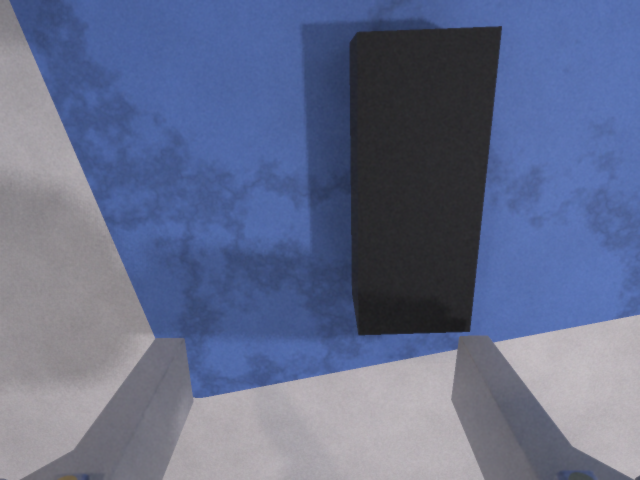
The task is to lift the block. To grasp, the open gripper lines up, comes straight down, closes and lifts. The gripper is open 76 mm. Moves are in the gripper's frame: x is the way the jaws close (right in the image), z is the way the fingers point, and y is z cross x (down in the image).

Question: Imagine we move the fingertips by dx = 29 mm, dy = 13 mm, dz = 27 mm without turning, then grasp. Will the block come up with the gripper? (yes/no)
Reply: no

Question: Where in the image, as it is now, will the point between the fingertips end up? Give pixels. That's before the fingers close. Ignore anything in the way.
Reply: [403, 349]
